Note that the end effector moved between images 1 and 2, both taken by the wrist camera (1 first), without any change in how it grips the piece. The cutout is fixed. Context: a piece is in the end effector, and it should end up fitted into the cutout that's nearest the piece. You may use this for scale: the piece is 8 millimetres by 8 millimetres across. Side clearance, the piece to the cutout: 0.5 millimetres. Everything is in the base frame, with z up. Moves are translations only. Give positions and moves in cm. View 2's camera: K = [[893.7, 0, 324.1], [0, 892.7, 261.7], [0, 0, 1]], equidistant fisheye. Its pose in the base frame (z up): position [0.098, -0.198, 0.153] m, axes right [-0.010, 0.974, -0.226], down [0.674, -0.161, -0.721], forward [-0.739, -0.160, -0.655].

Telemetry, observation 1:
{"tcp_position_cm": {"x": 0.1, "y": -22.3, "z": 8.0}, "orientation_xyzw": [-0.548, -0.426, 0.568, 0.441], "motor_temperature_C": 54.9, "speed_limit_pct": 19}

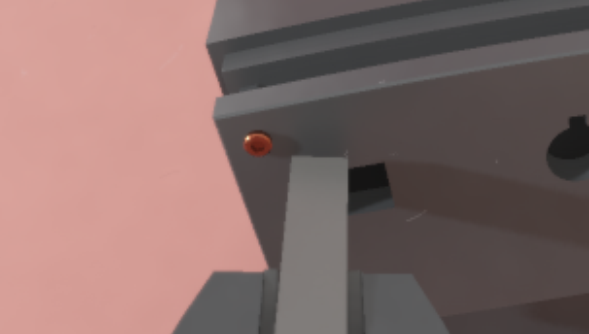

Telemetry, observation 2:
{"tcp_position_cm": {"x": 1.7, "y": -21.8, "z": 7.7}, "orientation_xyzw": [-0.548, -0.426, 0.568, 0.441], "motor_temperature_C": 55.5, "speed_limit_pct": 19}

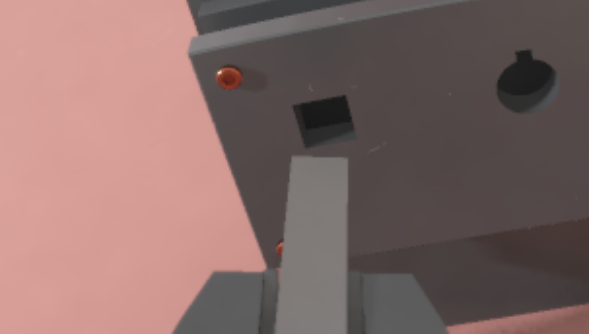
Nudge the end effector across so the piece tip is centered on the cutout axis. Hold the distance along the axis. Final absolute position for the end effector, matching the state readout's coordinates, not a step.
{"x": 1.7, "y": -21.8, "z": 7.4}
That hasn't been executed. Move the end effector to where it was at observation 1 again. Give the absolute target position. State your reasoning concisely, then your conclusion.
Now at {"x": 1.7, "y": -21.8, "z": 7.7}
Move by {"x": -1.6, "y": -0.5, "z": 0.3}
x: 1.7 - 1.6 = 0.1
y: -21.8 - 0.5 = -22.3
z: 7.7 + 0.3 = 8.0
So: {"x": 0.1, "y": -22.3, "z": 8.0}
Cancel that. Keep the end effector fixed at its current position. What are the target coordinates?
{"x": 1.7, "y": -21.8, "z": 7.7}
